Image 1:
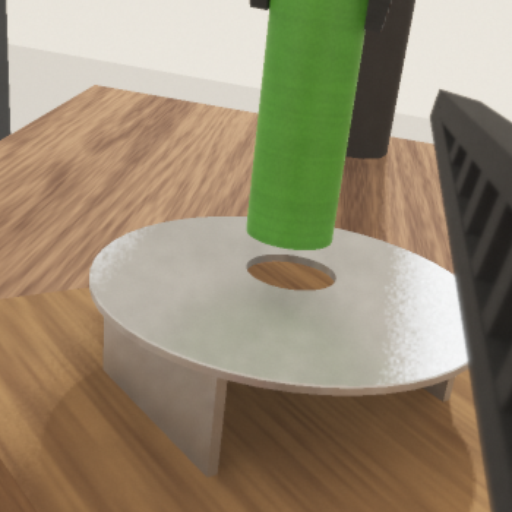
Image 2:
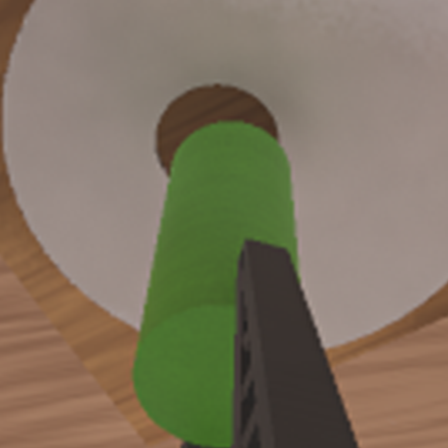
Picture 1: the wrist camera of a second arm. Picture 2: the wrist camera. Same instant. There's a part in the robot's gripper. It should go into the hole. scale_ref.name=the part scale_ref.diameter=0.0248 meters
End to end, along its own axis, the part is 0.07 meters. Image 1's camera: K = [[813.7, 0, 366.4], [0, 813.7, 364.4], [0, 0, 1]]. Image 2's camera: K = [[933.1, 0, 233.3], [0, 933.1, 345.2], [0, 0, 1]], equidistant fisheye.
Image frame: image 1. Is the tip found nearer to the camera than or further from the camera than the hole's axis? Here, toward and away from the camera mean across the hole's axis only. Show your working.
Image 1: tip at (289, 234), hole at (291, 271)
Image 2: tip at (230, 177), hole at (217, 143)
Let g be the gap along the axis, d the offset away from image 1's camera, and s the offset to the right in image 1
s ≈ -2.1 mm
In image 1 it looks 10.4 mm out along the axis: 0.93 g + 0.38 d = 10.4
In image 2 it looks 3.2 mm across the axis (right is positive): -0.99 d + 0.11 s = 3.2
Solving: g = 12.6 mm, d = -3.5 mm
Answer: Nearer
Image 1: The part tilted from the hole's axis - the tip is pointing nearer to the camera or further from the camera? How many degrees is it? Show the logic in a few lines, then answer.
If it were straight, the part would be seen about 70° from end-on
It's seen about 71° from end-on
Its back end leans 71 - 70 = 1° further from the camera, so its tip points nearer to the camera
Answer: Nearer, 1°
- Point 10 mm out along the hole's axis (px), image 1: (296, 240)
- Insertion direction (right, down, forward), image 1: [-0.17, 0.87, 0.46]
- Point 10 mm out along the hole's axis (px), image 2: (215, 160)
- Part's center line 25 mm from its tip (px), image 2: (227, 233)
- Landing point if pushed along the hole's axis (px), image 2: (231, 154)
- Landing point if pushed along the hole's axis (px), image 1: (284, 275)
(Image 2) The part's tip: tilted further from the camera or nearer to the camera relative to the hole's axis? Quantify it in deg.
0°
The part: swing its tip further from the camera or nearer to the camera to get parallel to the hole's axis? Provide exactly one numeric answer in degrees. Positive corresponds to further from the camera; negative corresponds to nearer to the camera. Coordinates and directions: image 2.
0
